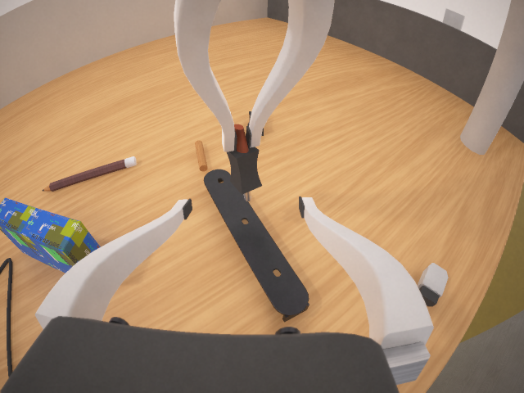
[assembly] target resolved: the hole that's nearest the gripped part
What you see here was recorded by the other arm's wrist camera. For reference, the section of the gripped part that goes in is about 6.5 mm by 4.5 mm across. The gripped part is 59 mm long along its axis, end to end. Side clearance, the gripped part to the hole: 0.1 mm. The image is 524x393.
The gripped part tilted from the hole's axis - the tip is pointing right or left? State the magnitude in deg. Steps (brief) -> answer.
Tip at (247, 199)
50 mm back along its center line: (240, 139)
If it were straight, that would be at (246, 145)
The difference has a component of 5.9 px left
At about 1.6 px/mm, that's 5.9 / 1.6 = 3.7 mm
Its top leans asin(3.7 / 50) = 4° that way, so its tip points right
So: Right, 4 degrees

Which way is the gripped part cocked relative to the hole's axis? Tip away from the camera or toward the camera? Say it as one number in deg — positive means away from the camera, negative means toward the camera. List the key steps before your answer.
If it were straight, the gripped part would be seen about 41° from end-on
It's seen about 50° from end-on
Its top leans 50 - 41 = 9° away from the camera, so its tip points toward the camera
So: -9

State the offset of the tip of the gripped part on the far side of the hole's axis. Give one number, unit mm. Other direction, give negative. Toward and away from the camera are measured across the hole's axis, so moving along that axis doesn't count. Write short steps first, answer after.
Tip at (247, 199), hole at (245, 220)
Gap along the axis ≈ 23.4 mm
Pushed straight in, it lands at (248, 217)
Its miss has a component of 2.8 px away from the camera
Scale that way ≈ 0.99 px/mm
Offset = 2.8 / 0.99 = 2.8 mm
So: 2.8
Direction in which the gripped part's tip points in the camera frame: [0.07, 0.75, 0.66]
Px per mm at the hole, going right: 1.2
